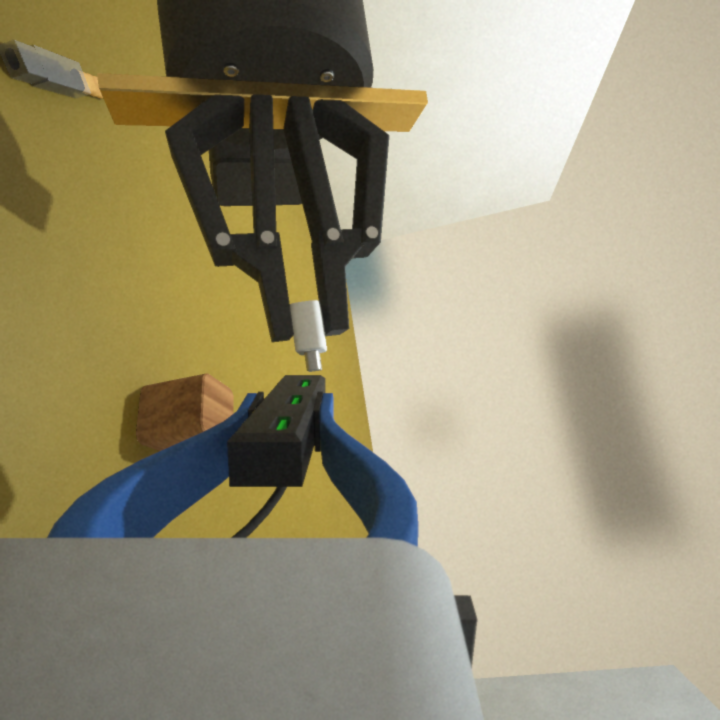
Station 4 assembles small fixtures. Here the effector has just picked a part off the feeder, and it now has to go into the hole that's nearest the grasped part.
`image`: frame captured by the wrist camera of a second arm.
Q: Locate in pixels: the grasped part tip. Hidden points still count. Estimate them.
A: (314, 370)

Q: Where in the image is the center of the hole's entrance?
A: (294, 399)

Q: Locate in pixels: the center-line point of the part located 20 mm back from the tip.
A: (307, 318)

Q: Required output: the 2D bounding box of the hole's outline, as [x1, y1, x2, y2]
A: [285, 394, 304, 404]

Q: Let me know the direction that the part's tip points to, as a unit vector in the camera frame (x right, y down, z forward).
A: [0.15, 0.99, -0.06]

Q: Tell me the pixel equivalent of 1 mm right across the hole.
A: 2.6

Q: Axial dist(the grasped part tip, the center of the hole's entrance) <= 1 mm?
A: no

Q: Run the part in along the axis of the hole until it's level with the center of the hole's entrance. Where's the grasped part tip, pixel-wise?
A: (315, 400)

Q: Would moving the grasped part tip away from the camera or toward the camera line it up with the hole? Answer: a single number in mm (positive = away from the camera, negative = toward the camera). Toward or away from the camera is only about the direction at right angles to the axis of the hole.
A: 2.1

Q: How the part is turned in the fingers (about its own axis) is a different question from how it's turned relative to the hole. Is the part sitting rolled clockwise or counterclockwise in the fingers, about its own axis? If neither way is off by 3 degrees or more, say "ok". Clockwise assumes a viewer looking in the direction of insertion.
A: clockwise

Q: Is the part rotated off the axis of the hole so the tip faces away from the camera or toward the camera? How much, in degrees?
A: toward, 13 degrees

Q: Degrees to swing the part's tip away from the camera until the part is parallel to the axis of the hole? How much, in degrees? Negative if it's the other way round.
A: 13

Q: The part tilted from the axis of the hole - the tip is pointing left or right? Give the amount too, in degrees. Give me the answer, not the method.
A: right, 7 degrees

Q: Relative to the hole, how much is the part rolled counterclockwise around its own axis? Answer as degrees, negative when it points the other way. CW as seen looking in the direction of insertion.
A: 3

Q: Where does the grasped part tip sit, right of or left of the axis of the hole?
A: right
